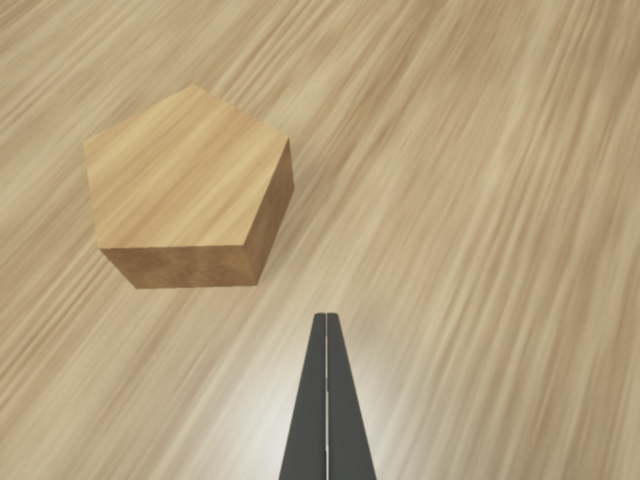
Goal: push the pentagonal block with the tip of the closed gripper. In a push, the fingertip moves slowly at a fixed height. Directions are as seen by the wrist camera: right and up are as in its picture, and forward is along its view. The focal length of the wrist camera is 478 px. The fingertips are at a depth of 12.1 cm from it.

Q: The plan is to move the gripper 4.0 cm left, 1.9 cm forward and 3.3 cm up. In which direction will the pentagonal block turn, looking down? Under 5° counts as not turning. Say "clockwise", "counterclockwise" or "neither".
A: clockwise

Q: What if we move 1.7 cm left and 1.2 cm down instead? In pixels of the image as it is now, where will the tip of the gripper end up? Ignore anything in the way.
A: (260, 372)
